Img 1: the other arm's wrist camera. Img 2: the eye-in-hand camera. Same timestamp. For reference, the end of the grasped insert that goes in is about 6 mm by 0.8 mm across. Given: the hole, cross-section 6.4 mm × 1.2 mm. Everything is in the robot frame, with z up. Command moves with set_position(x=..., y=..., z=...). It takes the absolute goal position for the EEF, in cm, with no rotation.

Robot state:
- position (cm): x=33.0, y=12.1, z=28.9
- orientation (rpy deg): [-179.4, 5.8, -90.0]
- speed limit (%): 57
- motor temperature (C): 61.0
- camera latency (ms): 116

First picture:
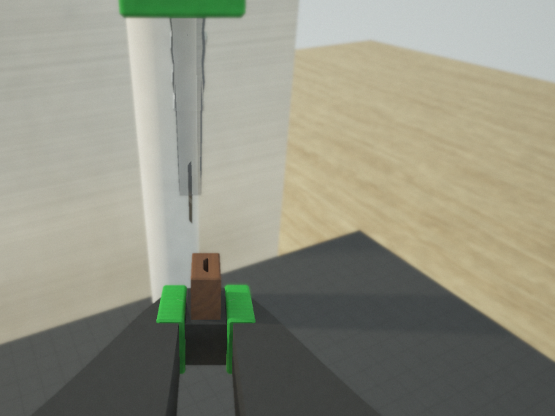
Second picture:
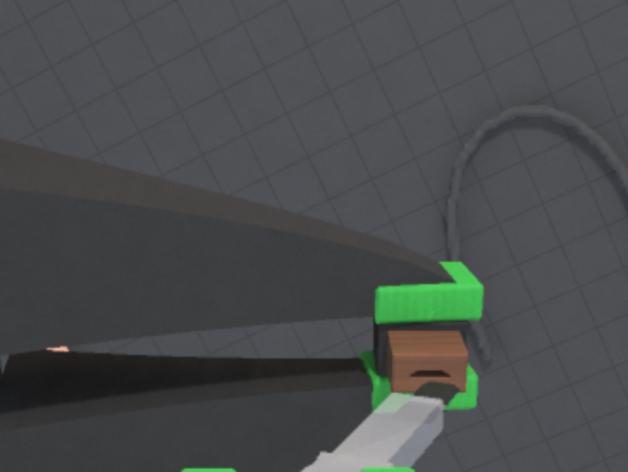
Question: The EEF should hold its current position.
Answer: set_position(x=33.0, y=12.1, z=28.9)
